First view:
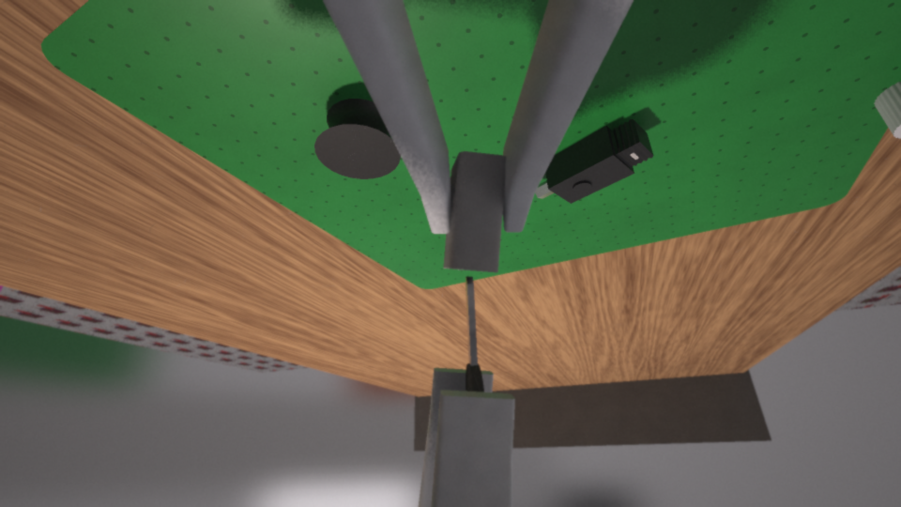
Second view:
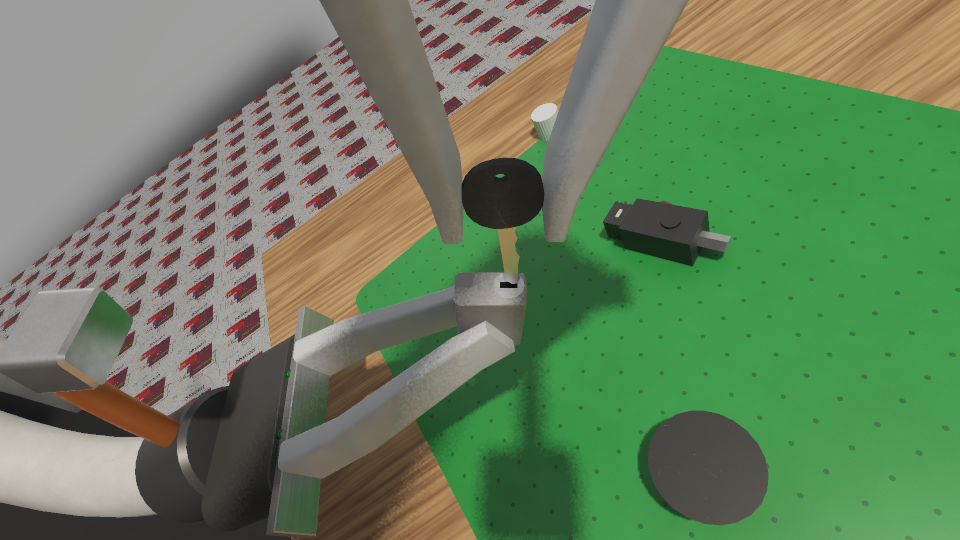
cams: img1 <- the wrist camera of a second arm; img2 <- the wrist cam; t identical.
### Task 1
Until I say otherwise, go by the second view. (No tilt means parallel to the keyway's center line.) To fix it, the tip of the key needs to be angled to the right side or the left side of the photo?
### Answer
It needs to be angled to the left side.
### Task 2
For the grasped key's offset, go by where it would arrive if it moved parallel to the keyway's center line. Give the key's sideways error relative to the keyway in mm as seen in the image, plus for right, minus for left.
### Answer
+2 mm
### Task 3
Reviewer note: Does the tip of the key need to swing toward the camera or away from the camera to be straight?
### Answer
The tip needs to swing 5° away from the camera.
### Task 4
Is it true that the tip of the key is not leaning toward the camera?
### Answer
No
